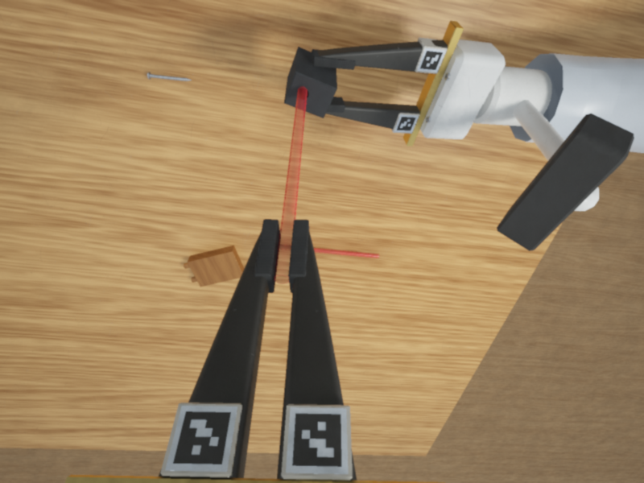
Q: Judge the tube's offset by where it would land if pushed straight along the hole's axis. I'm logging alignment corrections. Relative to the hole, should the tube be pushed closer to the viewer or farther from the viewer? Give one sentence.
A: It should be pushed farther from the viewer.
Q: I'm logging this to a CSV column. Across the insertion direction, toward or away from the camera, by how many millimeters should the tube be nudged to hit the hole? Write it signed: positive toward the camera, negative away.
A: -2.5
